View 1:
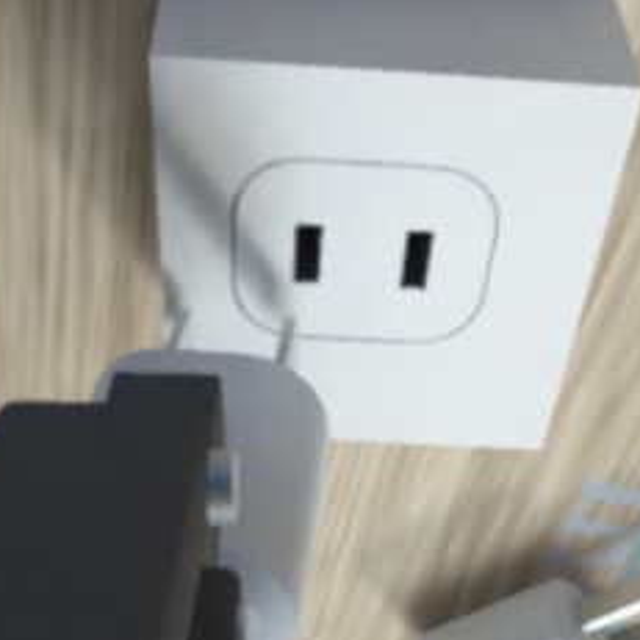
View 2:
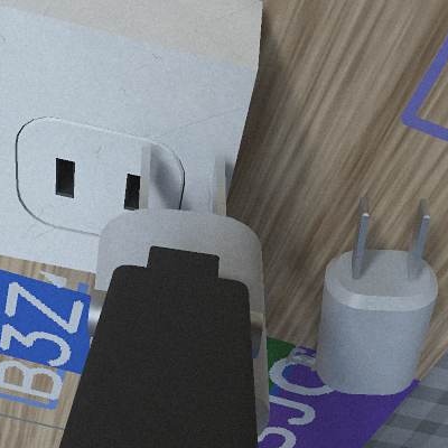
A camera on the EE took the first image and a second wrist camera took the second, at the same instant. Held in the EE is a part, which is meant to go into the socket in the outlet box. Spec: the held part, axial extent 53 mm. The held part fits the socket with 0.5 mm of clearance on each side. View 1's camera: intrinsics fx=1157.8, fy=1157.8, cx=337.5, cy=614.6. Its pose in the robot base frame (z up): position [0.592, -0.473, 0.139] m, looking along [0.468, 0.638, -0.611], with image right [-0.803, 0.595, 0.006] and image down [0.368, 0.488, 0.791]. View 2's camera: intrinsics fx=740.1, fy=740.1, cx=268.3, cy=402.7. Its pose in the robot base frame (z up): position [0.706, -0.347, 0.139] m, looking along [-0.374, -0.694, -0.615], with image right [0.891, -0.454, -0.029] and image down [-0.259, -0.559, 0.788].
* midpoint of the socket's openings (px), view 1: [362, 257]
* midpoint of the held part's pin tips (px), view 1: [239, 334]
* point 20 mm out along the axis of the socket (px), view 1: [365, 371]
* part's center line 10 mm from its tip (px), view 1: [226, 379]
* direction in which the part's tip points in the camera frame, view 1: [0.09, -0.69, 0.72]
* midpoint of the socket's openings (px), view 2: [100, 186]
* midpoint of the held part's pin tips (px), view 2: [182, 162]
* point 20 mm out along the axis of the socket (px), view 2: [80, 258]
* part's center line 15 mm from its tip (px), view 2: [181, 228]
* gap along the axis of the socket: 2 mm
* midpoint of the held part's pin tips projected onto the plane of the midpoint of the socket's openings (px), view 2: [183, 155]
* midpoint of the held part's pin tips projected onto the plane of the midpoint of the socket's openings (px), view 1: [240, 323]
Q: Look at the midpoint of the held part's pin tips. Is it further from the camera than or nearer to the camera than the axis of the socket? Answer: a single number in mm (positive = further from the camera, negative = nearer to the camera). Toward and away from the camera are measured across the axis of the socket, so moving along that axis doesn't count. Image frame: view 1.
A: 10
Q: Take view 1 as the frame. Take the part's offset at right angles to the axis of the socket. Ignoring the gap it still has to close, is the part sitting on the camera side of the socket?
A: No
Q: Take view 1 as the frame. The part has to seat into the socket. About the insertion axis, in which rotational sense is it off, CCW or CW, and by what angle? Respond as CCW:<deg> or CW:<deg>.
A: CCW:3
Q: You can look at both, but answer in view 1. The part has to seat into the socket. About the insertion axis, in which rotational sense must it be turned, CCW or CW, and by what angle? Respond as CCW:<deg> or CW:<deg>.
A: CW:3
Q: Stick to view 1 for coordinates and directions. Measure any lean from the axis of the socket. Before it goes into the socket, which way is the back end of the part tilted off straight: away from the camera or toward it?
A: The back end is tilted 8° toward the camera.
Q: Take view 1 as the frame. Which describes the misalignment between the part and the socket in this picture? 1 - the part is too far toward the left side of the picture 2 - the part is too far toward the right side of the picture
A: 1
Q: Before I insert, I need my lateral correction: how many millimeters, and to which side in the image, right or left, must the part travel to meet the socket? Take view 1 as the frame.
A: 14 mm, right
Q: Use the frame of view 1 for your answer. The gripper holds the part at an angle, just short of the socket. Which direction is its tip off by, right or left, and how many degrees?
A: Right, 6 degrees
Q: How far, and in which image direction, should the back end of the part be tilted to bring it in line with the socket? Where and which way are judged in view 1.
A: 6° to the right
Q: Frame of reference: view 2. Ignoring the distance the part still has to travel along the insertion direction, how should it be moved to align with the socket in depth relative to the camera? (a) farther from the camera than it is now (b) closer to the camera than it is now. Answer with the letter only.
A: a
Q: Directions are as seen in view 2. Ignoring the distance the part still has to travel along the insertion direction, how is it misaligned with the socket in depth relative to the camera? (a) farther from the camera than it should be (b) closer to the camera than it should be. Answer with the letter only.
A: b
